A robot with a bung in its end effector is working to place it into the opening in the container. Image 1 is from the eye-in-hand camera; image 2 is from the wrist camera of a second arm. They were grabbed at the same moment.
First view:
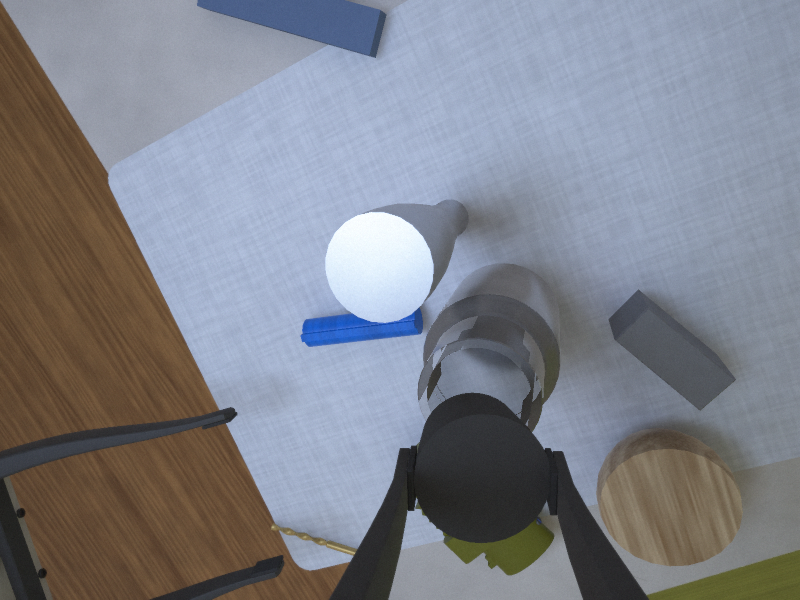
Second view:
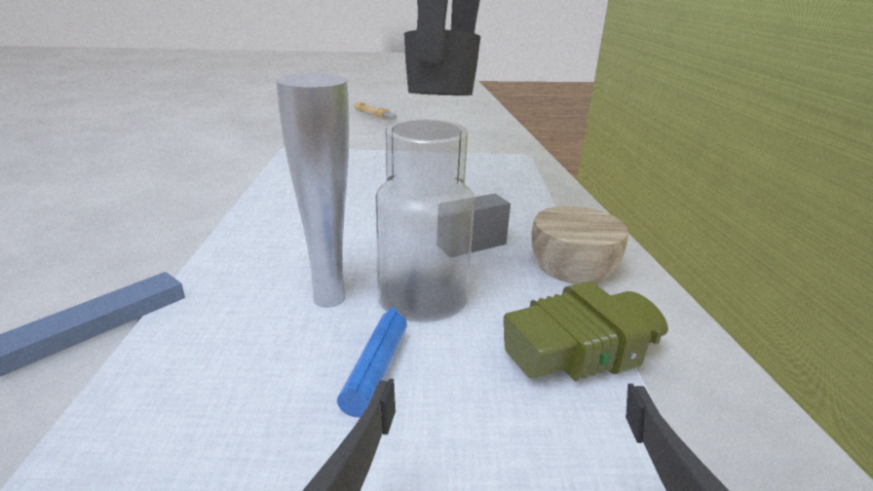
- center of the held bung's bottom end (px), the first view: (471, 441)
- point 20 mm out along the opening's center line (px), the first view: (470, 424)
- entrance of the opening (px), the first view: (478, 397)
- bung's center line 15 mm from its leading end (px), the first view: (477, 461)
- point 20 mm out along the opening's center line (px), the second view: (427, 88)
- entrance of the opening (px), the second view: (426, 129)
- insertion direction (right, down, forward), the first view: [0.24, -0.24, 0.94]
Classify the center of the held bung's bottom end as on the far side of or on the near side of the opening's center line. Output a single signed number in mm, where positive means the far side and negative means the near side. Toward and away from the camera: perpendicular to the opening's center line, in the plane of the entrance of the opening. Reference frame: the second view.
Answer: -2.2
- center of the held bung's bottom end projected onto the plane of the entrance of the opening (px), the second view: (438, 131)
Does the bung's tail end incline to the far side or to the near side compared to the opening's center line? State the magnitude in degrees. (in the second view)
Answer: 14.6 degrees to the far side
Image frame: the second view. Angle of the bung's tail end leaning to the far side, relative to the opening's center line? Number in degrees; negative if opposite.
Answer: 14.6
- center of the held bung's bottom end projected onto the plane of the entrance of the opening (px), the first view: (478, 415)
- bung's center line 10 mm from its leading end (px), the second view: (441, 72)
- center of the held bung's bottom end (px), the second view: (440, 94)
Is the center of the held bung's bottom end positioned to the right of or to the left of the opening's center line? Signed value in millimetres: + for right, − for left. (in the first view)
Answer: 1.8
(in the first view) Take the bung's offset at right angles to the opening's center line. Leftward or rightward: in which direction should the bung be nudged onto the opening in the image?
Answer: Leftward
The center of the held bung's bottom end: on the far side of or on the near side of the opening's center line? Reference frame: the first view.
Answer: far side
